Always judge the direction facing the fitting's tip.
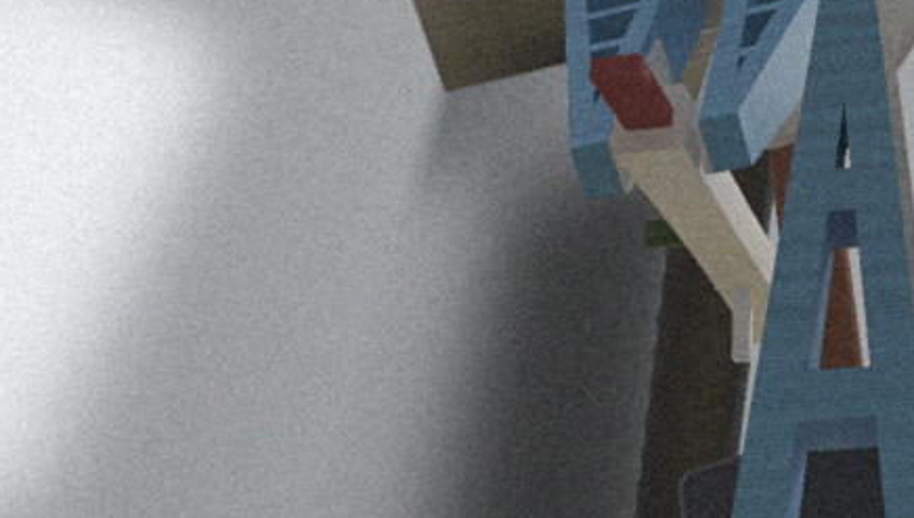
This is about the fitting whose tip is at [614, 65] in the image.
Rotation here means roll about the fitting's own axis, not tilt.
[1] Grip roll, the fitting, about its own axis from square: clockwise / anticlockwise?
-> clockwise
